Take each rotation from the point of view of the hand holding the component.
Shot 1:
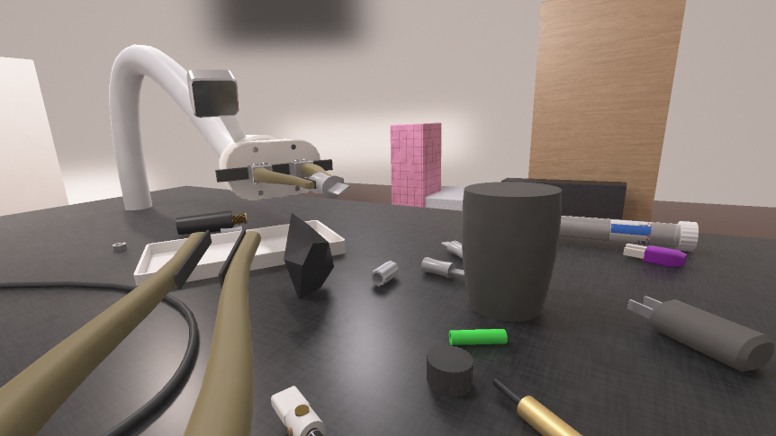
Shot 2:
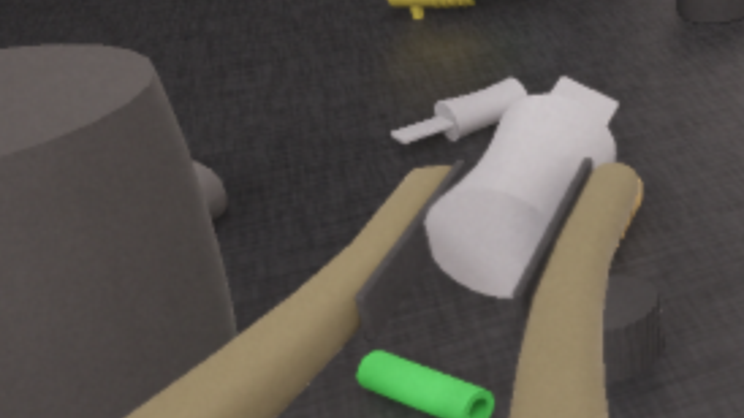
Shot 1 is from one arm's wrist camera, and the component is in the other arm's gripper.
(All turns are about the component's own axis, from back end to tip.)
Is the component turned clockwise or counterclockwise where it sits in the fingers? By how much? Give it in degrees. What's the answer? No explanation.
Clockwise, 30 degrees
